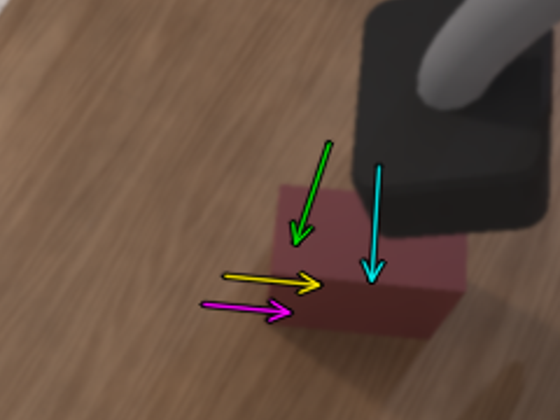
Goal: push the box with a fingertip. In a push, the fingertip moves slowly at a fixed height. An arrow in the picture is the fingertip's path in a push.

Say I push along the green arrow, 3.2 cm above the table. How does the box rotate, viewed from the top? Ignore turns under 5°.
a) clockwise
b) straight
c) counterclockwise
c
